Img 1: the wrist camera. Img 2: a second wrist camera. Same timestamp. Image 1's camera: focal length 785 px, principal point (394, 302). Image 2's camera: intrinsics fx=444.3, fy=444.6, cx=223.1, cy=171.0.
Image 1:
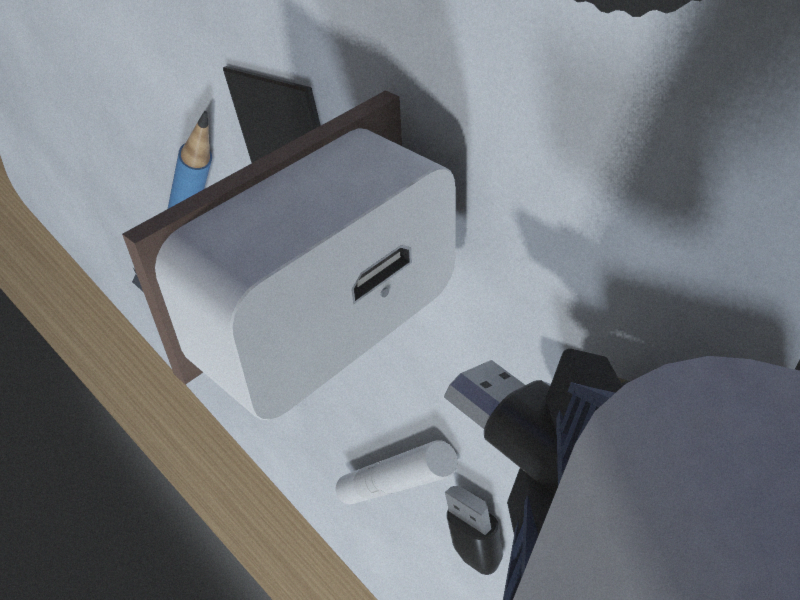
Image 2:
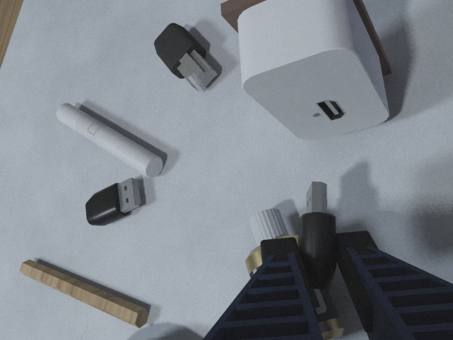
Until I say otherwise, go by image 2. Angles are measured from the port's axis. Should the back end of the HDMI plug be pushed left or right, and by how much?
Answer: Right, 7°

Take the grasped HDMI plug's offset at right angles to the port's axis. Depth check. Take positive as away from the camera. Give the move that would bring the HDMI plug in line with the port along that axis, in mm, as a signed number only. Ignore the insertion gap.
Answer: +2.3

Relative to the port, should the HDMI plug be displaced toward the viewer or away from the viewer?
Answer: Away from the viewer

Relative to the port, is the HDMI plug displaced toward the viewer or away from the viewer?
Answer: Toward the viewer

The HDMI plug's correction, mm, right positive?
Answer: 7.5 mm

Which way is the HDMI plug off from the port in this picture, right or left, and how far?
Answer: Left, 7.5 mm

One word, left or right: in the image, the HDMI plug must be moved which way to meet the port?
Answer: right

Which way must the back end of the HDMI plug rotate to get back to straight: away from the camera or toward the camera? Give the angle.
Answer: Toward the camera, 2°

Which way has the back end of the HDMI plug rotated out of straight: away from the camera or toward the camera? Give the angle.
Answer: Away from the camera, 2°

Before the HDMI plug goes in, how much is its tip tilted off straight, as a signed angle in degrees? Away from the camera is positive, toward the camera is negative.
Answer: -2°
